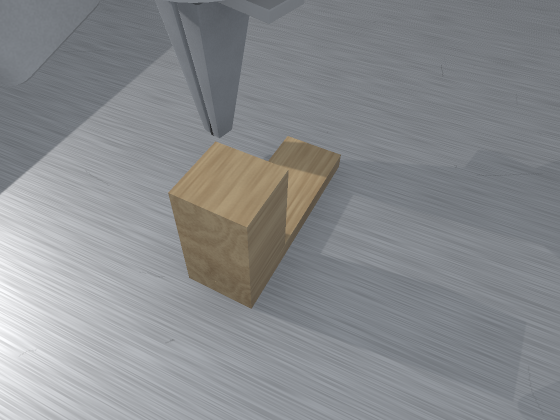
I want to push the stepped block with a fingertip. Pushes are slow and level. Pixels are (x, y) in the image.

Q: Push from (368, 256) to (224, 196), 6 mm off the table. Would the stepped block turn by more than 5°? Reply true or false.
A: true
